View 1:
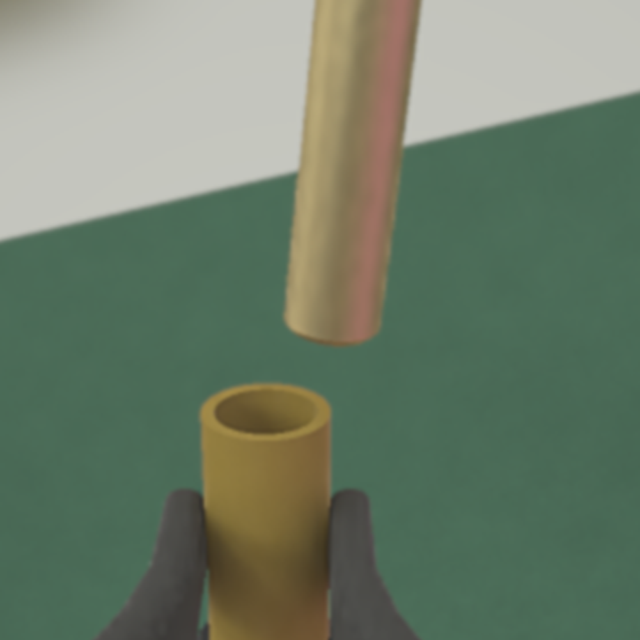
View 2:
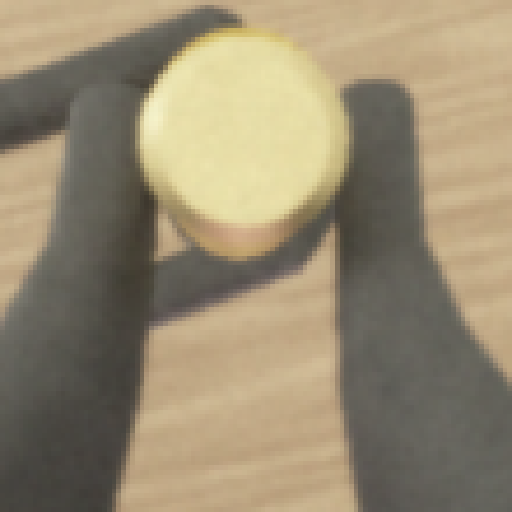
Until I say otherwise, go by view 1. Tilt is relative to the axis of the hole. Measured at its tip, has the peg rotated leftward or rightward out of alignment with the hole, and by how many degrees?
Leftward, 5°

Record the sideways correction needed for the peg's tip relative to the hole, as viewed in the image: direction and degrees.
Right, 5°

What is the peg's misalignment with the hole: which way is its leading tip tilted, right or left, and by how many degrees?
Left, 5 degrees

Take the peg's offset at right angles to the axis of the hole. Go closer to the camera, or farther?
Farther.

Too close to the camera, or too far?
Too close.

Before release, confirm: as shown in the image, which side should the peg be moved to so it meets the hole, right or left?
Left

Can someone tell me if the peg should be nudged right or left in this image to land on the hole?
It should be nudged left.

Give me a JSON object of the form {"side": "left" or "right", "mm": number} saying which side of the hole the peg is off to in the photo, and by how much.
{"side": "right", "mm": 6}
